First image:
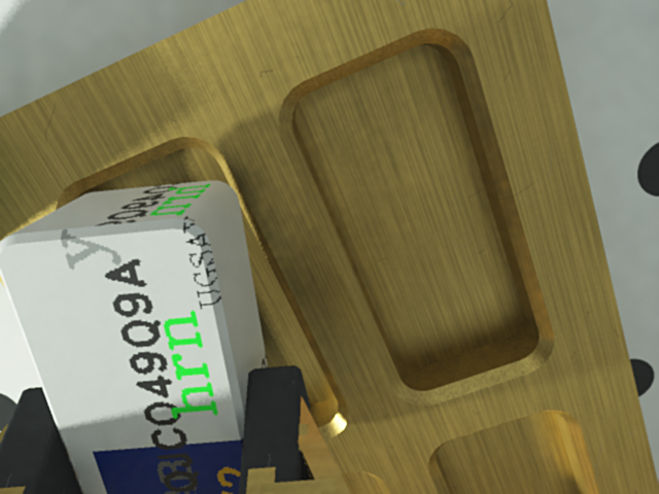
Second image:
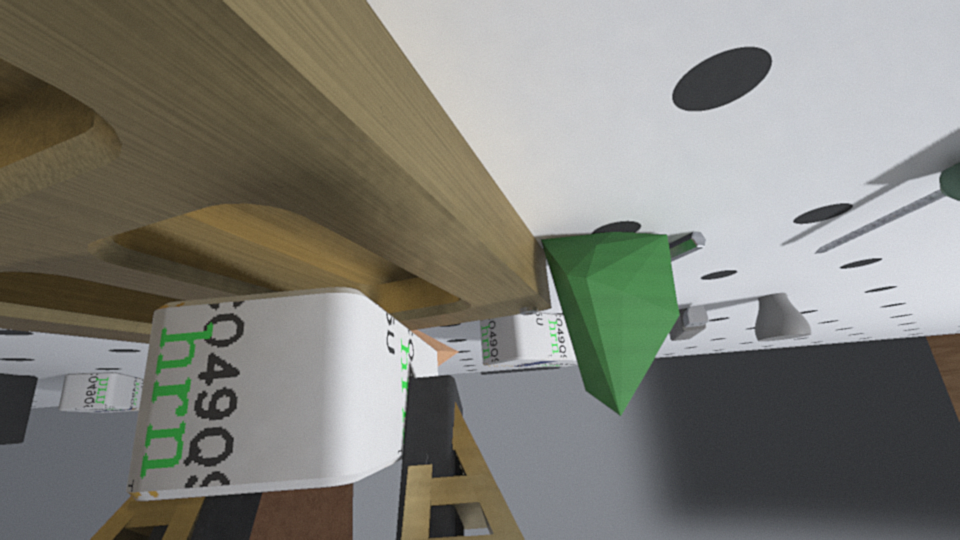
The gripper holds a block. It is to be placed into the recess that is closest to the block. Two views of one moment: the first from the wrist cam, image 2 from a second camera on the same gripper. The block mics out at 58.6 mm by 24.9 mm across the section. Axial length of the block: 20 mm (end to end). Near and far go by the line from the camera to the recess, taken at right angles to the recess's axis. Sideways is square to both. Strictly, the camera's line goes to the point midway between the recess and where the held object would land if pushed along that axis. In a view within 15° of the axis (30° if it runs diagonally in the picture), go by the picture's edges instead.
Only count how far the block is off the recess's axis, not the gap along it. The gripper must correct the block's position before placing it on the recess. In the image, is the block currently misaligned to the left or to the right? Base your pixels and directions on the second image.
To the right
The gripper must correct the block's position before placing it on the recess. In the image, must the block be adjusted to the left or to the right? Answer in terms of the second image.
To the left
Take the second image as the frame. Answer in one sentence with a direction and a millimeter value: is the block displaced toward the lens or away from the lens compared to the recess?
It is displaced 1 mm toward the lens.
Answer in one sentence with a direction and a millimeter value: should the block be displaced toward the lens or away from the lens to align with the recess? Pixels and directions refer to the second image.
It should be displaced 1 mm away from the lens.
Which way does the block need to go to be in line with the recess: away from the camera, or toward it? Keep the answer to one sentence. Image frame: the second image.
It needs to go away from the camera.
